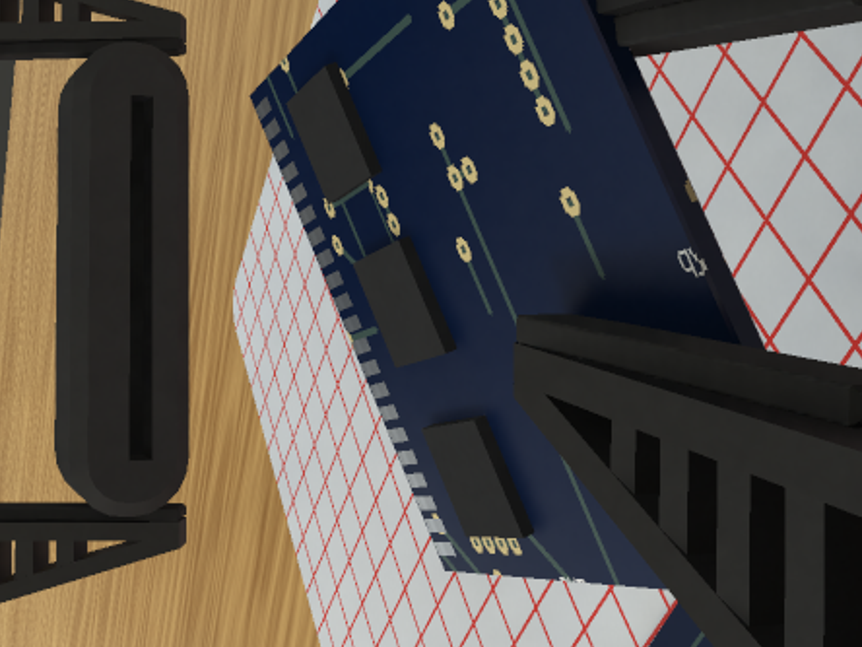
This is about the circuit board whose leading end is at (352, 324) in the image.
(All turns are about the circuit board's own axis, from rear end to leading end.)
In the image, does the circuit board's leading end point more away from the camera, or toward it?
Away

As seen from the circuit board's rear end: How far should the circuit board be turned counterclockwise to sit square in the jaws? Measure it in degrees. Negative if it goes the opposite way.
-20
